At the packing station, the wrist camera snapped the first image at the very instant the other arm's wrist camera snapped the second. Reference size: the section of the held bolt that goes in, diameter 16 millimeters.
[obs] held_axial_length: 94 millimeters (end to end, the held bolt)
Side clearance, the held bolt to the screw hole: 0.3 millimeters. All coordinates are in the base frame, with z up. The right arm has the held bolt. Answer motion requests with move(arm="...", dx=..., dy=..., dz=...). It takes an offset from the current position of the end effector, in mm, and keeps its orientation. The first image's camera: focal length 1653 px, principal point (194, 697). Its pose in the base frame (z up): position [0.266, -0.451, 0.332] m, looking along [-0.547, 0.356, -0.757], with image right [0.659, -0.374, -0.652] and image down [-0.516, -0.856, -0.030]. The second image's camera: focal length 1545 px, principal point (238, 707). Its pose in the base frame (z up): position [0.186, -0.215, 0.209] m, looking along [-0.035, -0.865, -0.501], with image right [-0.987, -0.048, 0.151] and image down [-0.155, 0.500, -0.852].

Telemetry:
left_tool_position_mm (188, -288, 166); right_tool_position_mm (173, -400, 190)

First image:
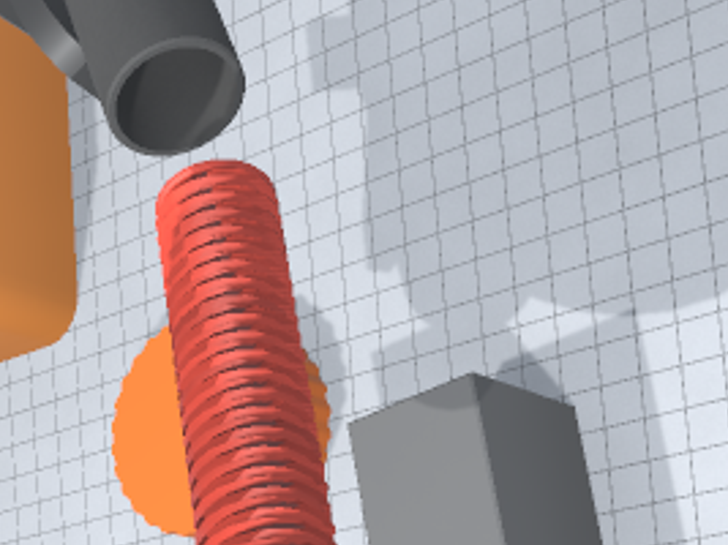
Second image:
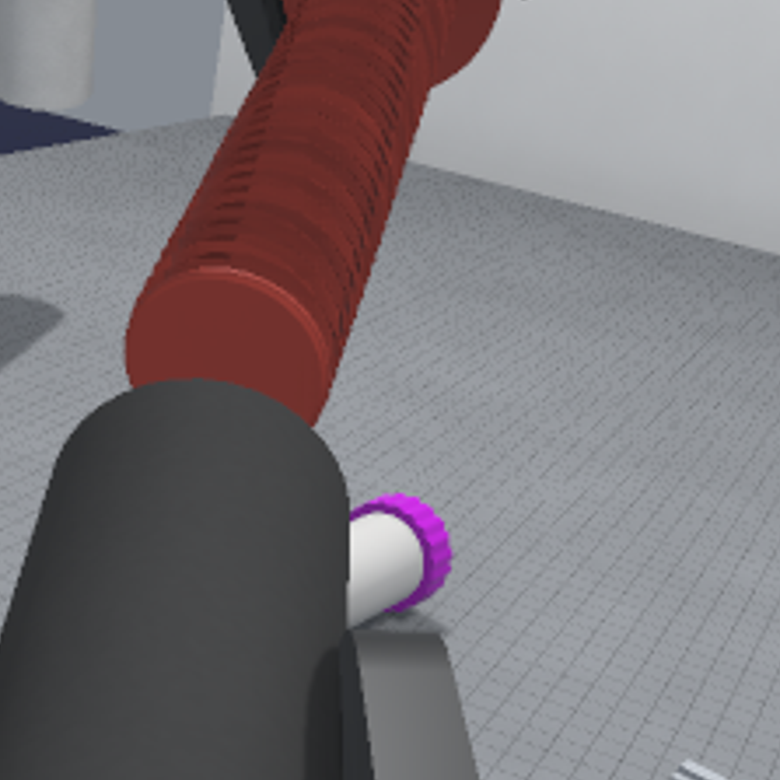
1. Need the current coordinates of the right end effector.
(173, -400, 190)
